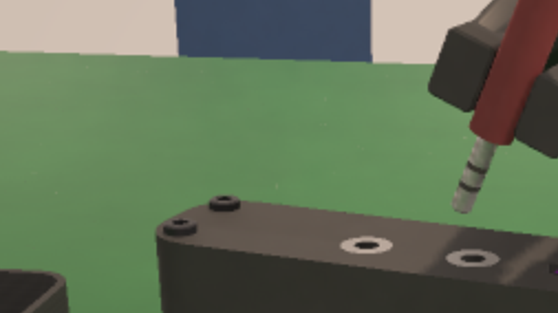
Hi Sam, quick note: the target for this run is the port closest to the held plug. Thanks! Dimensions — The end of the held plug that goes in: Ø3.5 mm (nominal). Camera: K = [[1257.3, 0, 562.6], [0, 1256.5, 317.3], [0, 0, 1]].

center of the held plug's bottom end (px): [460, 209]
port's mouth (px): [472, 258]
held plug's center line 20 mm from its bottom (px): [504, 99]
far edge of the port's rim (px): [472, 254]
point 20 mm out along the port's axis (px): [474, 137]
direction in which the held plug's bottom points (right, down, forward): [-0.38, 0.81, 0.45]
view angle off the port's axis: 71°
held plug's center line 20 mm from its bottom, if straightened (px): [461, 85]
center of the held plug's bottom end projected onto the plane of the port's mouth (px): [459, 256]
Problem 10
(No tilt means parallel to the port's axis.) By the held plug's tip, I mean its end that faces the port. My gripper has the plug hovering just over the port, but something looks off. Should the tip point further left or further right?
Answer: Further right.
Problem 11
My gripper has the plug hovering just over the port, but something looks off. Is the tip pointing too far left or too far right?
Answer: Too far left.
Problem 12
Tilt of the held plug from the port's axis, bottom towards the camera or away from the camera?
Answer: away
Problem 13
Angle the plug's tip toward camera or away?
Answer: toward
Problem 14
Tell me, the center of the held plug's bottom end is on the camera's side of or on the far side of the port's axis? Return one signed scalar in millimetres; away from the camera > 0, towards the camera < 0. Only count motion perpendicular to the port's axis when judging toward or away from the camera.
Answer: +1.2
